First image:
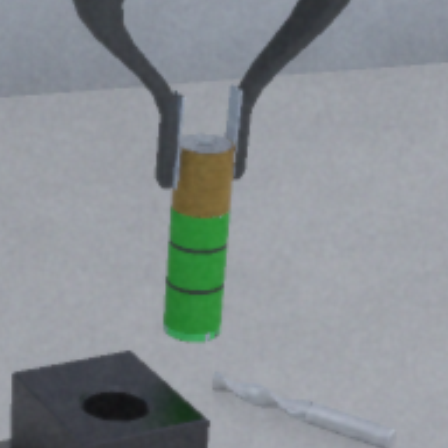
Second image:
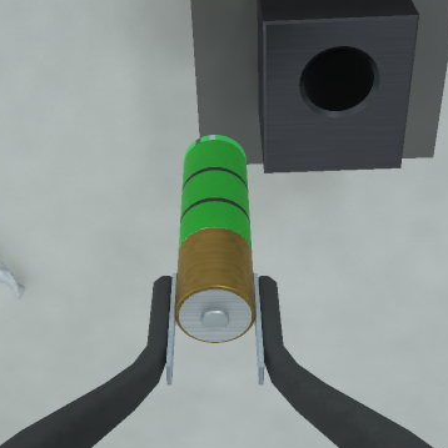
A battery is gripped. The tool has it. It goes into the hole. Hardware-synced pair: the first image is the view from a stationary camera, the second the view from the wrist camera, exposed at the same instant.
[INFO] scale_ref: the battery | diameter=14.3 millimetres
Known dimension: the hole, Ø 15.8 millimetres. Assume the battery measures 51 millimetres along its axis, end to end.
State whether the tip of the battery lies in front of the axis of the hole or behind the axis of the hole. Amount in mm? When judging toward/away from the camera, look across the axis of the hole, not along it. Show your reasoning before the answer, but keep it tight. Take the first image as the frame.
The first image: tip at [191, 330], hole at [115, 403]
The second image: tip at [215, 160], hole at [339, 83]
Let g be the gap along the axis, d the offset away from the first image's camera, and s the offset to the right in the first image
s ≈ 17.2 mm
In the first image it looks 19.2 mm out along the axis: 0.88 g + 0.48 d - 0.01 s = 19.2
In the second image it looks -31.5 mm across the axis (right is positive): -0.73 d - 0.68 s = -31.5
Solving: g = 7.2 mm, d = 27.1 mm
Final answer: 27.1 mm behind

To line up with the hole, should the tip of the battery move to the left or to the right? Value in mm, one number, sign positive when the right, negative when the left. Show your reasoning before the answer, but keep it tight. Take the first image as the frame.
Tip at [191, 330], hole at [115, 403]
Gap along the axis ≈ 7.3 mm
Pushed straight in, it lands at [189, 356]
Its miss has a component of 70.5 px to the right
Scale that way ≈ 4.11 px/mm
Offset = 70.5 / 4.11 = 17.2 mm
Final answer: -17.2

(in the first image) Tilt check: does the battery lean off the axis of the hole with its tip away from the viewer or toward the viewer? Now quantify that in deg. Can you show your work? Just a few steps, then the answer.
Tip at [191, 330]
50 mm back along its center line: [205, 143]
If it were straight, that would be at [205, 143]
The difference has a component of 0.0 px away from the viewer
At about 1.43 px/mm, that's 0.0 / 1.43 = 0.0 mm
Its back end leans asin(0.0 / 50) = 0° that way
Final answer: 0 degrees

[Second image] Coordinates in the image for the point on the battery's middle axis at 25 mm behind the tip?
[215, 228]

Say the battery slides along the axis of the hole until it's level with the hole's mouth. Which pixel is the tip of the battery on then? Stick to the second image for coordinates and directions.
[214, 143]
